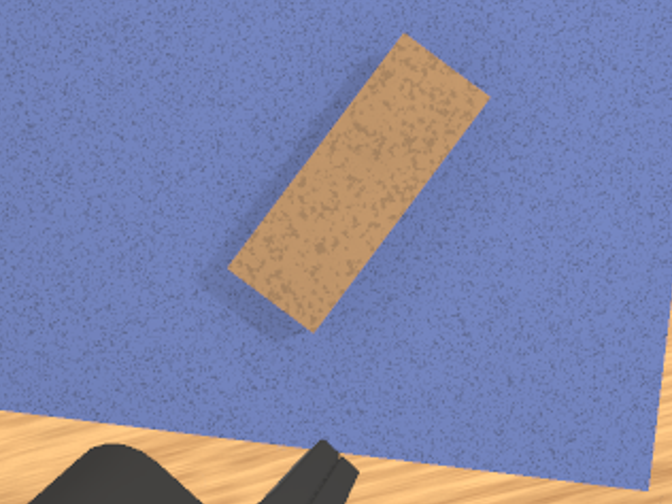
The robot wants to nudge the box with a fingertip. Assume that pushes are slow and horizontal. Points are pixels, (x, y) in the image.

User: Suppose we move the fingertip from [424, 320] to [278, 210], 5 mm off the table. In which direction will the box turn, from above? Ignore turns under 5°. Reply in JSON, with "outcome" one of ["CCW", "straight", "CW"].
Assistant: {"outcome": "CW"}
